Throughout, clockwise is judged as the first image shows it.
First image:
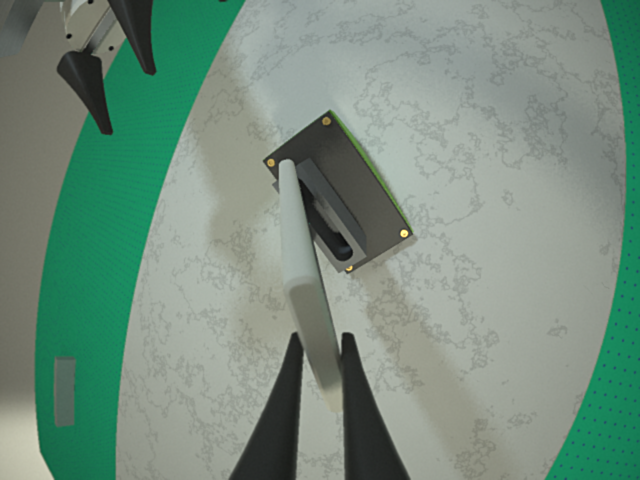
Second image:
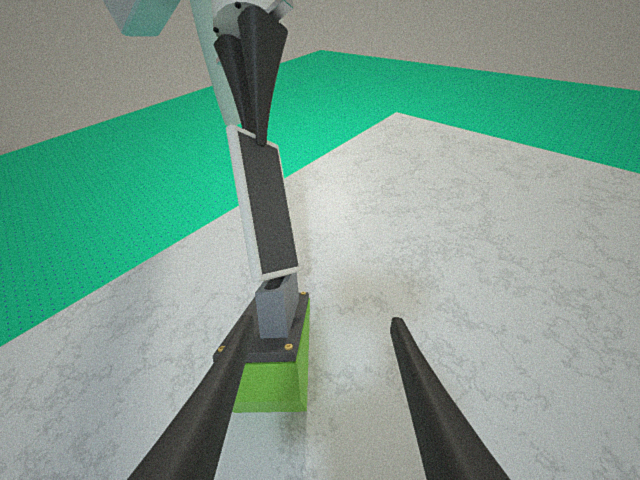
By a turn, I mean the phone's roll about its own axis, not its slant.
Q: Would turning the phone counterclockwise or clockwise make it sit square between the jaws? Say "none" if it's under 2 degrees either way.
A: Clockwise
